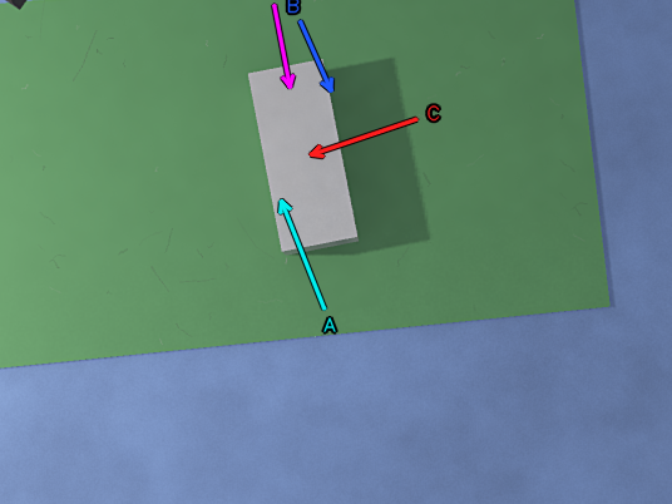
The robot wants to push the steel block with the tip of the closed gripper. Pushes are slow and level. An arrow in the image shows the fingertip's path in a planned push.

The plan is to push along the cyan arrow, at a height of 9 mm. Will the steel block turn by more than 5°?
Yes
